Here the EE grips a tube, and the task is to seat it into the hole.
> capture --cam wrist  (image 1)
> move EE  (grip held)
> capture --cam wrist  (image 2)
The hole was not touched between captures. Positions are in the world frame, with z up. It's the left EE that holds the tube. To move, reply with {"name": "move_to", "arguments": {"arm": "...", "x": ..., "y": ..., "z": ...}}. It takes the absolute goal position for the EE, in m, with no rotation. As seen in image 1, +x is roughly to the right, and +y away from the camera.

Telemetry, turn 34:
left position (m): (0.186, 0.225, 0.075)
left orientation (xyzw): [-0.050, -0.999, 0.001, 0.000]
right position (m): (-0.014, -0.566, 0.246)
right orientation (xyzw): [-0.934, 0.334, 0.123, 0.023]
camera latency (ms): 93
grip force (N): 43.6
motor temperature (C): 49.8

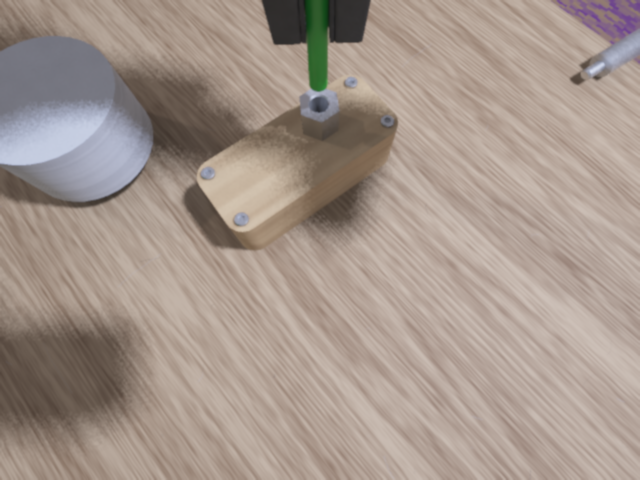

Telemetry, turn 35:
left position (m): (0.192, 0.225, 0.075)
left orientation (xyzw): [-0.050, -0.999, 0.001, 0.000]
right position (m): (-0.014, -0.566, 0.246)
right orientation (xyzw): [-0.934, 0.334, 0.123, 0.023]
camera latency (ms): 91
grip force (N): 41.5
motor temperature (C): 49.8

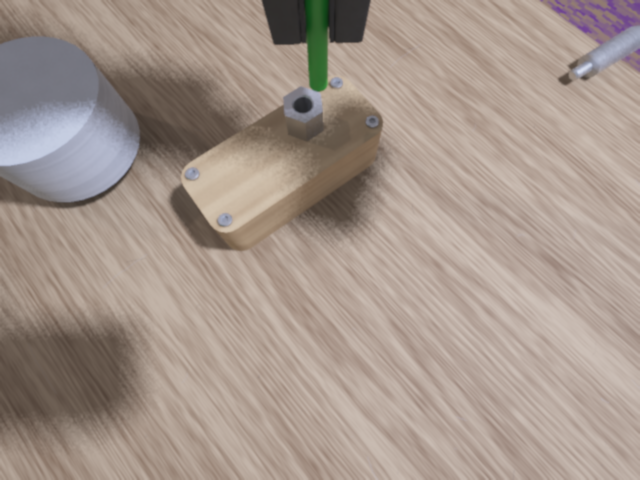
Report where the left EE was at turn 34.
(0.186, 0.225, 0.075)
